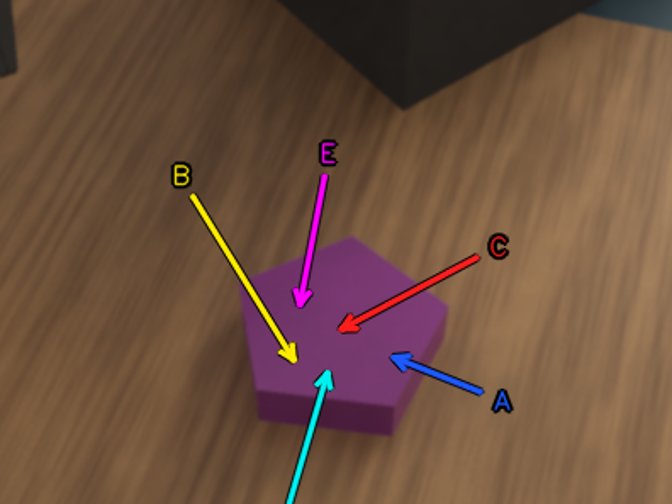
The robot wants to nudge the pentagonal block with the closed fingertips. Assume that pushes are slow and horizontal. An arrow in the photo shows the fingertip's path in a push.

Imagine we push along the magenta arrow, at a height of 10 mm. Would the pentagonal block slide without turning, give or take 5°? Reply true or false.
false

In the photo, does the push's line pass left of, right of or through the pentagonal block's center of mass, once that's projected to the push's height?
Left of it

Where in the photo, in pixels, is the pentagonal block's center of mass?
(337, 337)

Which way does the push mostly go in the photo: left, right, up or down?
down

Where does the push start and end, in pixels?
From (324, 176) to (299, 304)
